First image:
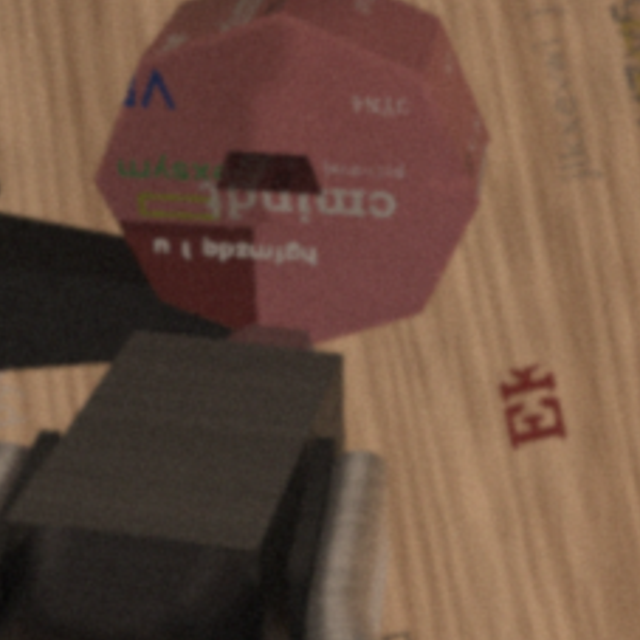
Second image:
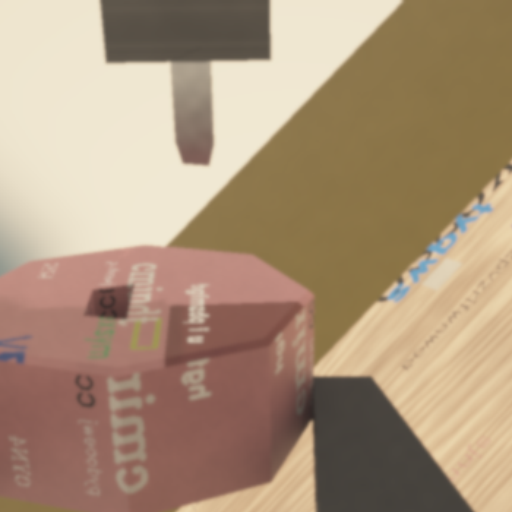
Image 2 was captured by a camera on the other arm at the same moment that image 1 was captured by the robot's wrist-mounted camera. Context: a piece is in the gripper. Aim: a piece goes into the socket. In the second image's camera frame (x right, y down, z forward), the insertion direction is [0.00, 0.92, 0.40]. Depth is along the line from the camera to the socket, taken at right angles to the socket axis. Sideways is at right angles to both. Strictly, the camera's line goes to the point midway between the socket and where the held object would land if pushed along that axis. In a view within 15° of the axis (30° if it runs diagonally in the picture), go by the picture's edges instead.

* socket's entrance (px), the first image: (268, 172)
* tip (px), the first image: (280, 339)
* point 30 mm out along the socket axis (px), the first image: (193, 339)
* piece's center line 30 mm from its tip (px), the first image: (168, 556)
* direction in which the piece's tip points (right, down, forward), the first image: [0.11, -0.42, 0.90]
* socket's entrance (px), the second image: (109, 301)
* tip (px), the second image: (196, 156)
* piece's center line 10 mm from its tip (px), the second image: (191, 61)
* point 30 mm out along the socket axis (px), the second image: (84, 11)
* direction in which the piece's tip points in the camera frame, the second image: [0.00, 0.88, 0.48]
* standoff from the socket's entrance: 15.0 mm
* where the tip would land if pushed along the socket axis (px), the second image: (202, 286)
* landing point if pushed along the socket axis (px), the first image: (309, 258)
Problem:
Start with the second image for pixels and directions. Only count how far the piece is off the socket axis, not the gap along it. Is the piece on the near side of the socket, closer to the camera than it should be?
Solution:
No
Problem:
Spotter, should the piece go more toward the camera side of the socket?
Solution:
Yes
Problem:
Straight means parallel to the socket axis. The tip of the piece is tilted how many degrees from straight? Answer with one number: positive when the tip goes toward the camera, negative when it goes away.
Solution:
-5.1°
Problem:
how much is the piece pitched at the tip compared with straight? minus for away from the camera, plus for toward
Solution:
-5.1°
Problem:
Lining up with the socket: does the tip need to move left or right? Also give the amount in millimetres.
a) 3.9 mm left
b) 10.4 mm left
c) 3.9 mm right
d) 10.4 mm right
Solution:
b
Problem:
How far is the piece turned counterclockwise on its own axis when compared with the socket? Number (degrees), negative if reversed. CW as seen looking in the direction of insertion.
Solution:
0.0
